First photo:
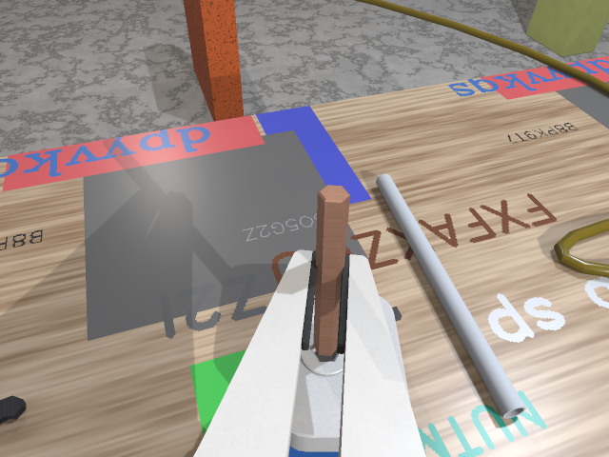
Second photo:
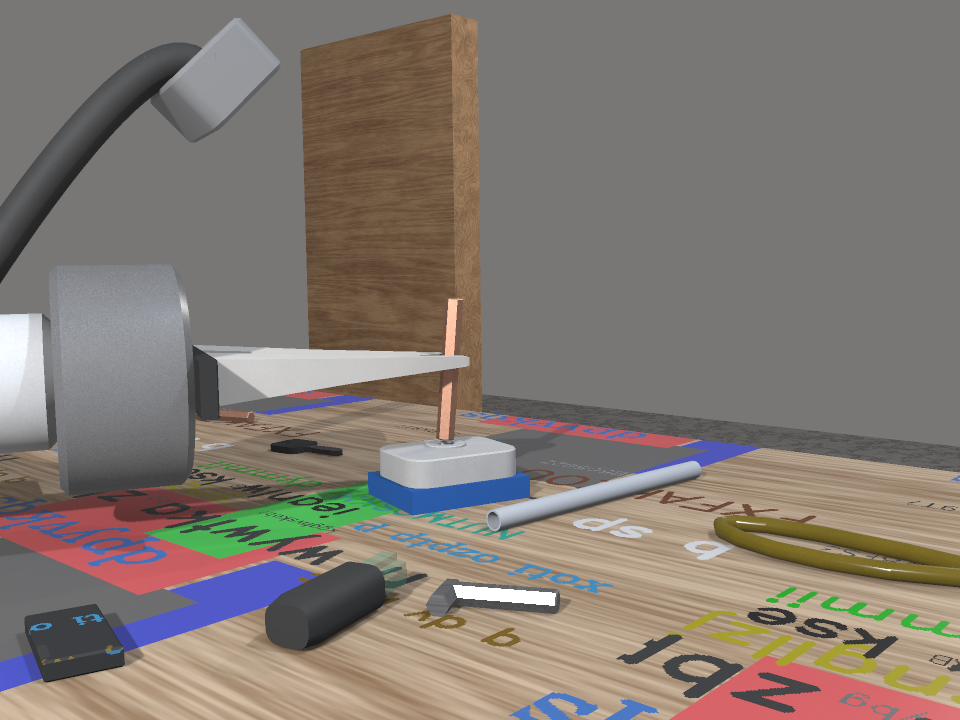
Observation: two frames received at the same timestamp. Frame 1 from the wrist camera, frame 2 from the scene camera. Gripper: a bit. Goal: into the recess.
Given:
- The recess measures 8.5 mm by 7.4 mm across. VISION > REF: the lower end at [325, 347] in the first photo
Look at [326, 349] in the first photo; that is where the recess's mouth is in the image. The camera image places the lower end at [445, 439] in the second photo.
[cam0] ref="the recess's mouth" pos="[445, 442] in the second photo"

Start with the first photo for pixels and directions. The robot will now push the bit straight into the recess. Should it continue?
No. Tilt the bit's rear end 5 deg to the near side, pivoting on its lower end. Twist it 7 deg counterclockwise, as seen from its rear end. Then push it straight in.
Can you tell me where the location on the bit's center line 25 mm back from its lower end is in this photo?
[328, 293]
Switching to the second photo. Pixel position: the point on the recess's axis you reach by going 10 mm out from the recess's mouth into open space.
[445, 419]
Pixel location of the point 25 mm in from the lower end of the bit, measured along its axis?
[448, 380]
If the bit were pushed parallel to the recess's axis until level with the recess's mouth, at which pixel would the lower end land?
[445, 442]
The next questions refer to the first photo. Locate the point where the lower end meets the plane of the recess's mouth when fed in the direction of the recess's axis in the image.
[325, 349]
